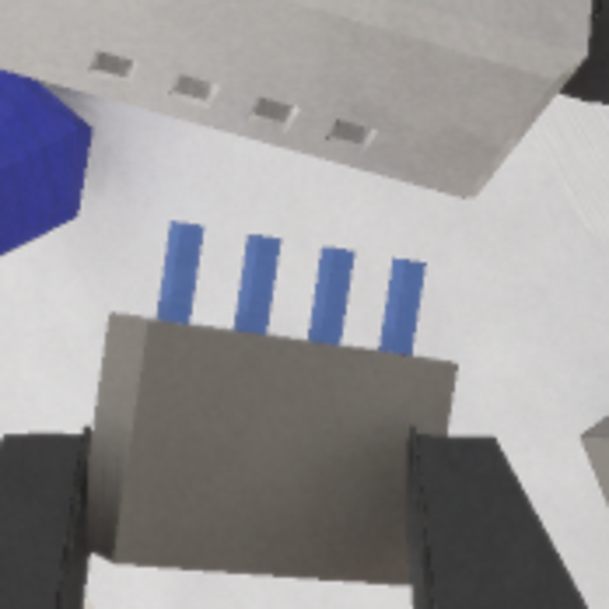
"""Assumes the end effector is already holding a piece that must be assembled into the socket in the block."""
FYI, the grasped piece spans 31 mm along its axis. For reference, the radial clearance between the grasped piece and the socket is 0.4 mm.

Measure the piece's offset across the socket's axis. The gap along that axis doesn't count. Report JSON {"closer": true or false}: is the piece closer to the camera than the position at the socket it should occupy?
{"closer": false}

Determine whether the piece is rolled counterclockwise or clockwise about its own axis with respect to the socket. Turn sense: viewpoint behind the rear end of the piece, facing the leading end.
clockwise

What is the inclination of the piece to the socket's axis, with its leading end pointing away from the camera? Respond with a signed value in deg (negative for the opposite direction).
-29.2

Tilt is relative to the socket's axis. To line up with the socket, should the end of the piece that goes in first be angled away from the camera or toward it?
away

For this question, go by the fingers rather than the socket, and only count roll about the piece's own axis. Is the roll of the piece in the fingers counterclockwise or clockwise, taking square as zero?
clockwise

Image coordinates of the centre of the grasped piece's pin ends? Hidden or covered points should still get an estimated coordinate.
(301, 242)

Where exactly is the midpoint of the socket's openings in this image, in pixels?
(233, 102)

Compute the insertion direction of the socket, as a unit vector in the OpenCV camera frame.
[0.14, -0.90, 0.42]

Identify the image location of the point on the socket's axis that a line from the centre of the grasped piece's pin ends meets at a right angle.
(213, 222)

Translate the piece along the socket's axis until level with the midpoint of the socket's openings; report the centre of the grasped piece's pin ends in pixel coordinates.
(319, 123)
